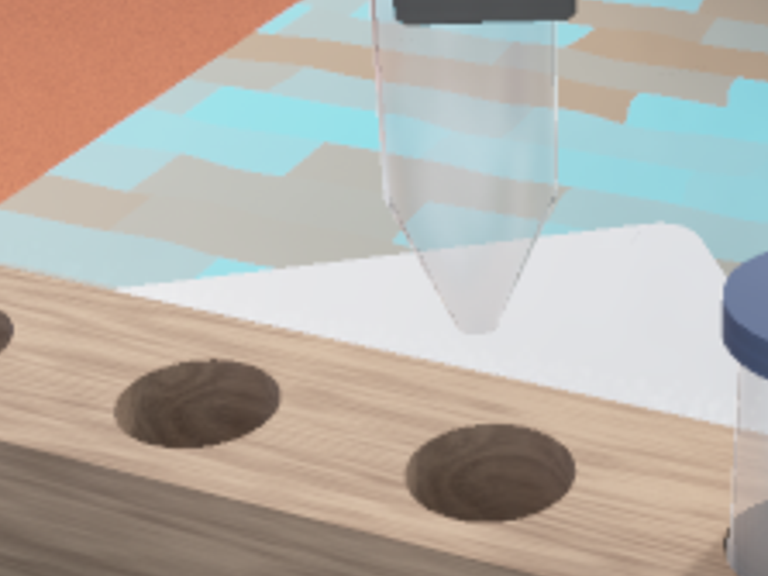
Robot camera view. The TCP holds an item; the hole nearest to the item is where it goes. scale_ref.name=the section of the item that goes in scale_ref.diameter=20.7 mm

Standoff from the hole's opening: 20.0 mm
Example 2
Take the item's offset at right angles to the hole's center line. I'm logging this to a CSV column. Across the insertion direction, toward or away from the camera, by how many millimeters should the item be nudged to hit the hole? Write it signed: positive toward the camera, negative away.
3.5
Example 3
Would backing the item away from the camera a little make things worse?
Yes
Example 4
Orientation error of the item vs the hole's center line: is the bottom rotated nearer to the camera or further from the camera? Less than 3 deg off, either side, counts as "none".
none
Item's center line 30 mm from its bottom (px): [467, 101]
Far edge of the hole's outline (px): [488, 423]
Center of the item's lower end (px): [476, 324]
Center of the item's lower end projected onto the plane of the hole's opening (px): [482, 456]
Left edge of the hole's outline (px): [404, 475]
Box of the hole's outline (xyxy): [404, 423, 576, 522]
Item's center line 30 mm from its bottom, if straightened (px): [467, 101]
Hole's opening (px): [490, 471]
